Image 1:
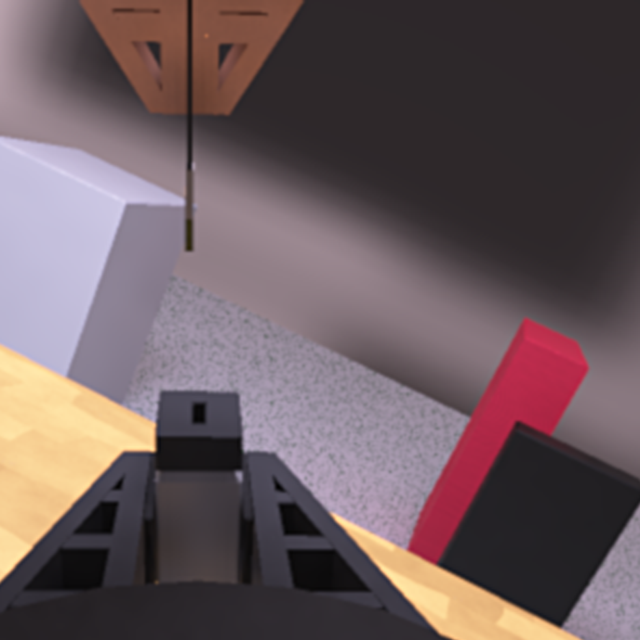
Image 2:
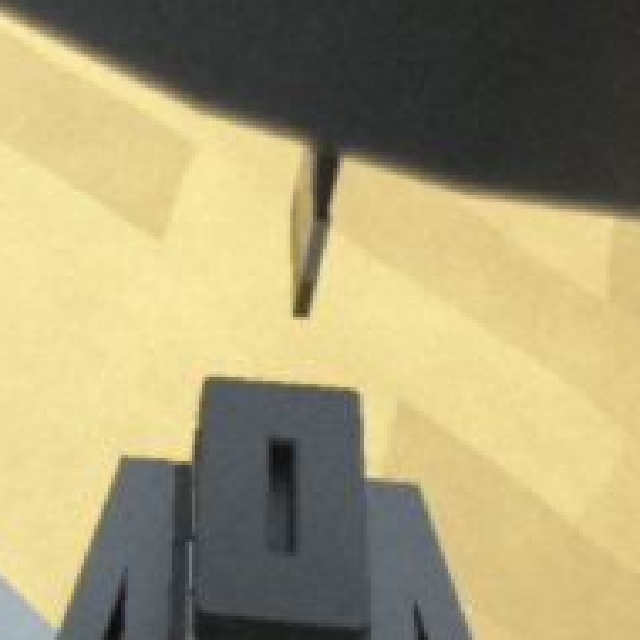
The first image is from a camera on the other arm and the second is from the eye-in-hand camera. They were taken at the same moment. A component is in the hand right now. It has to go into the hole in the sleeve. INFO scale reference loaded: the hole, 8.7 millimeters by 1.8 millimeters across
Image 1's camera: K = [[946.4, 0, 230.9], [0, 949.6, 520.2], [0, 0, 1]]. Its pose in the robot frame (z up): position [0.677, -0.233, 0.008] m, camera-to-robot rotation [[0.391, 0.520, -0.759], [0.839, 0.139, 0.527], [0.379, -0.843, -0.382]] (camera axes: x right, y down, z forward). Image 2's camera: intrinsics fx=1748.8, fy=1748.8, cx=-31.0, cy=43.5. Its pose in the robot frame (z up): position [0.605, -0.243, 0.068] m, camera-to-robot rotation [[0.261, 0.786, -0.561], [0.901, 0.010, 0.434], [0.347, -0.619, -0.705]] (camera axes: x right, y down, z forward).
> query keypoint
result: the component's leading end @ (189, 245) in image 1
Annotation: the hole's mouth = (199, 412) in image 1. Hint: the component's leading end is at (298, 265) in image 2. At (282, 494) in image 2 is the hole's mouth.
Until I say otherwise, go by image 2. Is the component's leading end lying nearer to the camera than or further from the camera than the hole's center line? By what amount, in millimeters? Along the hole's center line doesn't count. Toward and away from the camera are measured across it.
3.7 mm further
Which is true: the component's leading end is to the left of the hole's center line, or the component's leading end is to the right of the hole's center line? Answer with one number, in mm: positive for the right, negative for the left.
-2.2
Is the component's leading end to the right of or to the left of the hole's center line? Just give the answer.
left
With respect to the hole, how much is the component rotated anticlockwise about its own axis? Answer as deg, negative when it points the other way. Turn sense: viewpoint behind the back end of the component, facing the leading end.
1
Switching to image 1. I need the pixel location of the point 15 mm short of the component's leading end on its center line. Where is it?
(189, 124)
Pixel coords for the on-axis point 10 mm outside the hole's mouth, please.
(199, 342)
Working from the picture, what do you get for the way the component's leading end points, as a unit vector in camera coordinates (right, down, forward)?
[-0.02, 0.90, 0.44]
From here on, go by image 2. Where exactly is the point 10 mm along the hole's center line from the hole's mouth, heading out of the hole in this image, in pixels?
(299, 421)
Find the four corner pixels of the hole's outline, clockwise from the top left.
(269, 439), (294, 441), (295, 553), (269, 550)
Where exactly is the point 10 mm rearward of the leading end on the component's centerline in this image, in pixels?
(319, 167)
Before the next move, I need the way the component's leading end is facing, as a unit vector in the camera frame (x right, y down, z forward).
[0.01, 0.68, 0.74]
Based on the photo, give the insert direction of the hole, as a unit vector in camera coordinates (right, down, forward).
[0.01, 0.68, 0.74]
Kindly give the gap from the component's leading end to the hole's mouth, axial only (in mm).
21.9
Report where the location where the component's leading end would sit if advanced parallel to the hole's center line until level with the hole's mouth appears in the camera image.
(261, 441)
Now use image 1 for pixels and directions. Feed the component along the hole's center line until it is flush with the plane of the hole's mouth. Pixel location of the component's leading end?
(188, 402)
